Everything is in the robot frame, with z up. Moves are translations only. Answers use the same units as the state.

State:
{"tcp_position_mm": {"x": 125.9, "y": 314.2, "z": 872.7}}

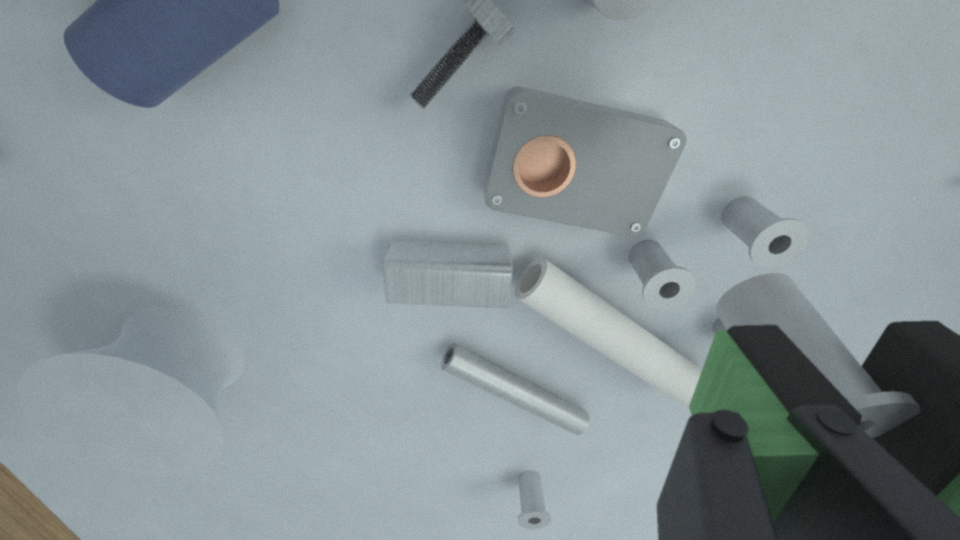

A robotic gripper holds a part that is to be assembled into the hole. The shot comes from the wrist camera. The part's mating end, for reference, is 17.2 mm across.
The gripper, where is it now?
{"x": 125.9, "y": 314.2, "z": 872.7}
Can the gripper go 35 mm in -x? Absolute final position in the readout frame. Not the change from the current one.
{"x": 90.9, "y": 314.2, "z": 872.7}
